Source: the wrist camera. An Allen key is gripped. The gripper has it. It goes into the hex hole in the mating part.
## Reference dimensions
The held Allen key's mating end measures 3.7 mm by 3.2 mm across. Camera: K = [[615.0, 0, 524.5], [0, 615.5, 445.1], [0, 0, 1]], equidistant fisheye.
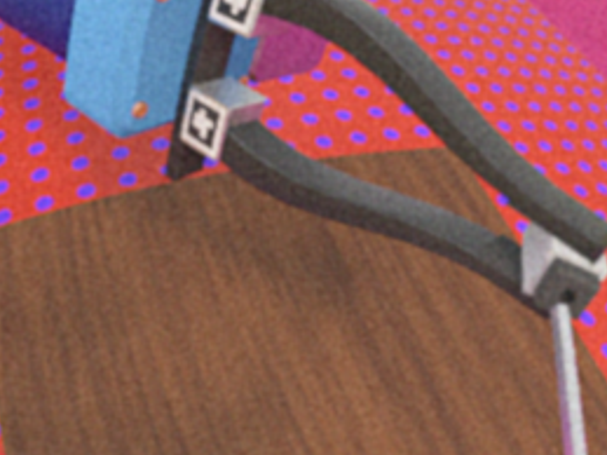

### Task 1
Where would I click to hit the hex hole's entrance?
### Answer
(567, 296)
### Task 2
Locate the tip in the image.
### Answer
(559, 310)
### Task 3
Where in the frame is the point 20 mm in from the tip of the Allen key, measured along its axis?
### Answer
(568, 386)
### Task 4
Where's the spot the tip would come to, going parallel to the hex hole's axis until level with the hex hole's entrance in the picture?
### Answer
(557, 287)
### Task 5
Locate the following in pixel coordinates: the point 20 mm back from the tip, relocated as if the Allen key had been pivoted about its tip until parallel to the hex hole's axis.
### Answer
(565, 381)
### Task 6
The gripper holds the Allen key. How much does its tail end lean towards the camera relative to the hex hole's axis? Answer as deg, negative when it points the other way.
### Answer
-4
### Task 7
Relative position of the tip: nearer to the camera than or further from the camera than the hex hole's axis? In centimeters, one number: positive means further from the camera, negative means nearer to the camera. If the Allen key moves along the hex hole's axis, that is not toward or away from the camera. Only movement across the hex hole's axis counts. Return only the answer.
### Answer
-0.3
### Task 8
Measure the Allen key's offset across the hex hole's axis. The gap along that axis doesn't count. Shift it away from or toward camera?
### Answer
Away
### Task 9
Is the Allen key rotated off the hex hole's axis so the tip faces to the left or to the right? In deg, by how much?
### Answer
1° left
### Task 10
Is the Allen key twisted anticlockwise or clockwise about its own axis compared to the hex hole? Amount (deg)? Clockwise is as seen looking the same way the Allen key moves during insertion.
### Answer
Unclear from this view: somewhere between 9° clockwise and 30° anticlockwise. A closer look or another angle would help.
